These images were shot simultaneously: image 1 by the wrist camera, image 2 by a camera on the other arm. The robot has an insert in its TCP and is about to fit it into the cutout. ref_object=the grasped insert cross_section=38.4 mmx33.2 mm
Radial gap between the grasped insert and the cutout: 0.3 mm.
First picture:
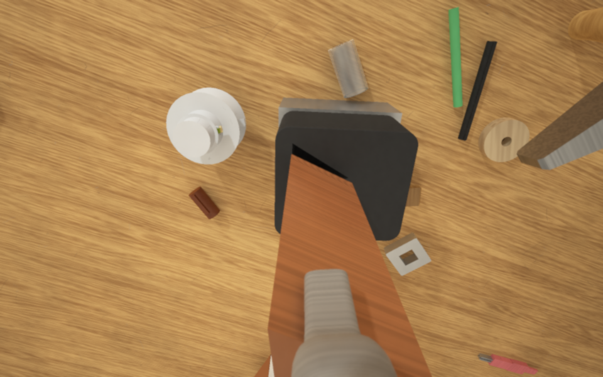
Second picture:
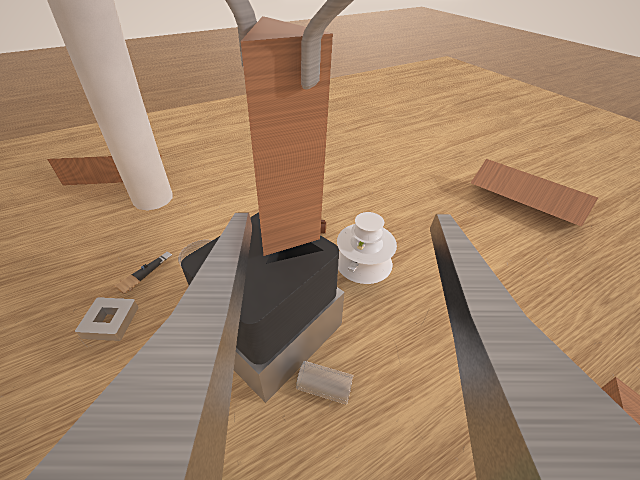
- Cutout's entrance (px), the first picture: [310, 176]
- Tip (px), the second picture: [286, 235]
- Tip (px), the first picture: [313, 185]

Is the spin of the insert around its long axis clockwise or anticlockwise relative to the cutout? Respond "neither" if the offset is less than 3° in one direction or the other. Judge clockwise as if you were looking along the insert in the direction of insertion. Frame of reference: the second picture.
Anticlockwise
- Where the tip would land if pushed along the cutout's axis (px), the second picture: [287, 245]
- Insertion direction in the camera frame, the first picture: [0.02, -0.42, 0.91]

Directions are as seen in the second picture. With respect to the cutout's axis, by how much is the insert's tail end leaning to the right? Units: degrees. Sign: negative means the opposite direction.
2

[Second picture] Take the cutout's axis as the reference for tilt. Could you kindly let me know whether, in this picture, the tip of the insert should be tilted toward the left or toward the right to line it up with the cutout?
The tip should be tilted toward the right.
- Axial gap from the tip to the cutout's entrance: 9 mm
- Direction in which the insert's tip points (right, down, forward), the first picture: [0.01, -0.37, 0.93]

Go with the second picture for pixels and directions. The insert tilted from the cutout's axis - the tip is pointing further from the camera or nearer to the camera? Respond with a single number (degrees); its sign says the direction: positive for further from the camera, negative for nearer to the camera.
3

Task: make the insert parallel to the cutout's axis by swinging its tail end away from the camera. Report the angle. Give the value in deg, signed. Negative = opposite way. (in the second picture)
3
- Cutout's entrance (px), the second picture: [291, 245]
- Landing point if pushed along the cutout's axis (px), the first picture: [313, 179]
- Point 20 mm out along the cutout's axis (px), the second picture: [289, 222]
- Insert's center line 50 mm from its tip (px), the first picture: [316, 228]
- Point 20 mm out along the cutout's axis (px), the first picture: [310, 190]
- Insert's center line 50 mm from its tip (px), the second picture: [284, 172]

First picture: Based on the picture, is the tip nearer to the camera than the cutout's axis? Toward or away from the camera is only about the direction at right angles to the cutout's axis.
No

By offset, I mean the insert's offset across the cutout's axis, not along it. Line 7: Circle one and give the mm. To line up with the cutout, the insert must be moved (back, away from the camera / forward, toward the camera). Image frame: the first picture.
Forward, toward the camera, 2 mm
